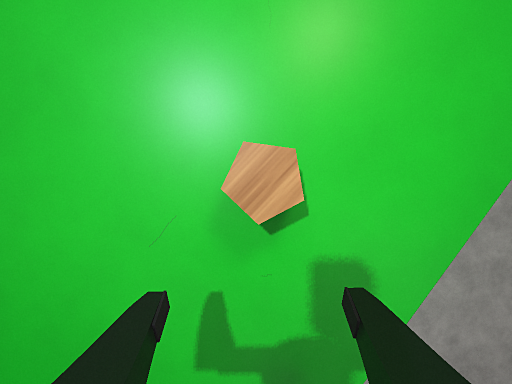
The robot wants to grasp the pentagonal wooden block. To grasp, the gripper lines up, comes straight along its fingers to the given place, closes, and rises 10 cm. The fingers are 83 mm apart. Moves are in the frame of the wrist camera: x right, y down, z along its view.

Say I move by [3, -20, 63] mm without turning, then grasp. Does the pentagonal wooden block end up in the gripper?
No.

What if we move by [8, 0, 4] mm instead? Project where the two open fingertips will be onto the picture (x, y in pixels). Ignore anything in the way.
[187, 295] and [356, 292]

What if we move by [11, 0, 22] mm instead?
[201, 283] and [351, 280]
